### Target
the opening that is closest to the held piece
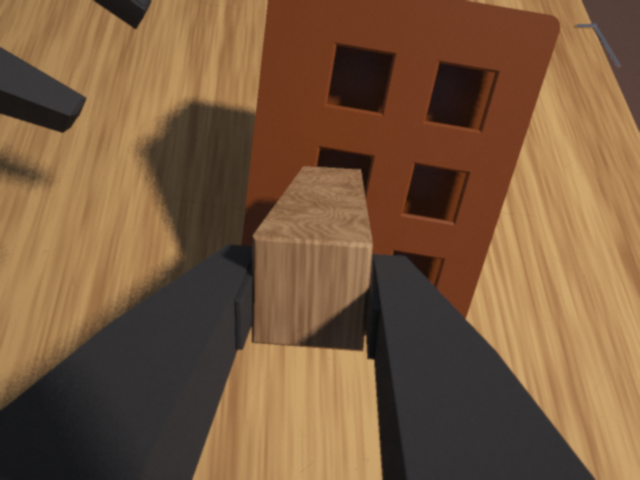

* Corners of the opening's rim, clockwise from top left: (319, 148), (372, 157), (362, 207), (311, 198)
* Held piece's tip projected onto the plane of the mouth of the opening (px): (332, 181)
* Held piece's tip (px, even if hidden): (330, 196)
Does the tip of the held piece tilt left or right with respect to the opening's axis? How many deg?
Right, 1°
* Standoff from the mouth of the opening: 23.6 mm
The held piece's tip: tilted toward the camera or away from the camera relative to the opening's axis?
Away
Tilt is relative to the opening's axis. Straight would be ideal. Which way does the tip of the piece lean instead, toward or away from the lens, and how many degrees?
Away from the lens, 6°
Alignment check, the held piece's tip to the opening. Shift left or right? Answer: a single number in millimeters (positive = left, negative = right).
-4.1
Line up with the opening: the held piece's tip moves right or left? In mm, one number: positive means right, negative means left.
4.1
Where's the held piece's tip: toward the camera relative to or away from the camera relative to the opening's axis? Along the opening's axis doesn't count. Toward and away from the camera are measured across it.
Away
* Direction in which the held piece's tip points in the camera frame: [0.07, -0.27, 0.96]
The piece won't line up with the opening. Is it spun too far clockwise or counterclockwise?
It's spun 7° too far counterclockwise.
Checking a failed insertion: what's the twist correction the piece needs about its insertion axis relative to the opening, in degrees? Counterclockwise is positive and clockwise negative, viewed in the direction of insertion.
-7°
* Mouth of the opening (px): (341, 178)
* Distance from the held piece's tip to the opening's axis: 4.4 mm
